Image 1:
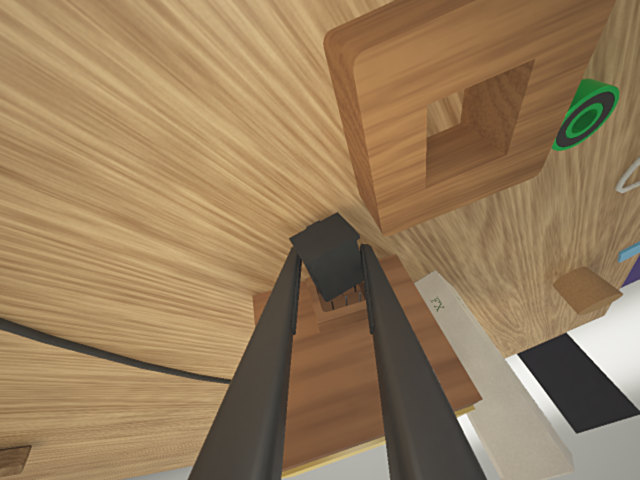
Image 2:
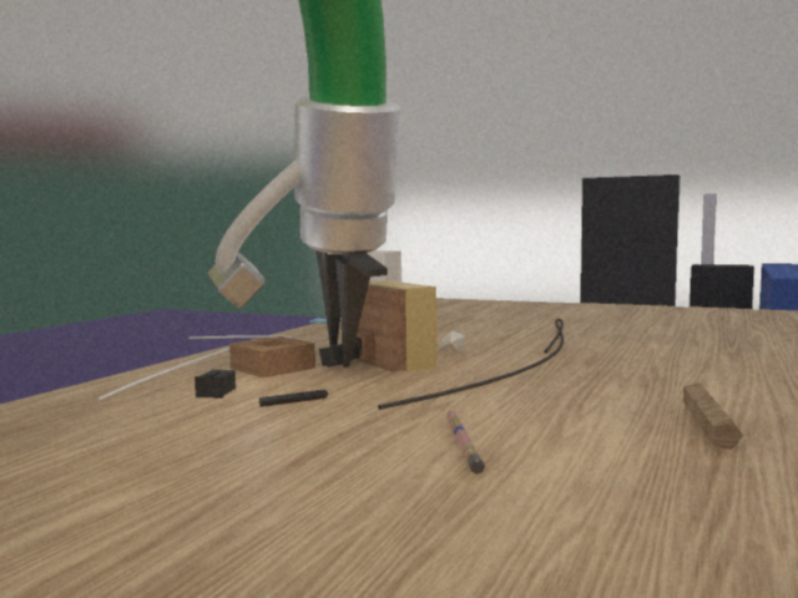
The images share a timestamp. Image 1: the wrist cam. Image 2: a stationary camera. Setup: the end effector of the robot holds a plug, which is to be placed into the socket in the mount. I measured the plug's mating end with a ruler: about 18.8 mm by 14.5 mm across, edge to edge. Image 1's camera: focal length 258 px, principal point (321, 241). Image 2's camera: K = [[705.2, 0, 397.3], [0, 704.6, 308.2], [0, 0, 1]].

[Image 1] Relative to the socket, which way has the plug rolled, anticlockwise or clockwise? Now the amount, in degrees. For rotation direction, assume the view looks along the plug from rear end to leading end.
Anticlockwise, 12°
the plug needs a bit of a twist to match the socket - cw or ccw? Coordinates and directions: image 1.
cw
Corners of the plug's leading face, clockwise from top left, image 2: (344, 342), (357, 340), (360, 358), (348, 359)
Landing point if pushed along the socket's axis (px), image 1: (338, 283)
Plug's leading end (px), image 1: (338, 278)
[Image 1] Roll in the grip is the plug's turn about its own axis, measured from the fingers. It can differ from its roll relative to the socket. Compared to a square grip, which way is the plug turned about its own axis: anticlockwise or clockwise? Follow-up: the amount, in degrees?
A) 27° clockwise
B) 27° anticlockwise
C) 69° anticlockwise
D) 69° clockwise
B
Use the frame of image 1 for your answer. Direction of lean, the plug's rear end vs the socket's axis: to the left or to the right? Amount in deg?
Left, 8°
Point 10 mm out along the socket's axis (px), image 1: (339, 276)
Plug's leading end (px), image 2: (352, 350)
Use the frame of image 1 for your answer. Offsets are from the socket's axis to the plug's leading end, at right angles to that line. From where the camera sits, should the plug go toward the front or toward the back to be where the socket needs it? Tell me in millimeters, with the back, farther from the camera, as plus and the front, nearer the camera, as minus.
-3 mm
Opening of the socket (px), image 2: (356, 346)
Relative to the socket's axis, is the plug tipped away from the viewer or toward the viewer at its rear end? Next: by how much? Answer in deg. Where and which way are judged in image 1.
Away, 3°
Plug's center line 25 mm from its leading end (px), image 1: (322, 237)
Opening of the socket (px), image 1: (341, 290)
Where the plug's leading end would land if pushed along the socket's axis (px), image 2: (356, 349)
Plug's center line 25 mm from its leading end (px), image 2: (327, 356)
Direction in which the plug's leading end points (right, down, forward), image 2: [0.77, -0.17, 0.61]
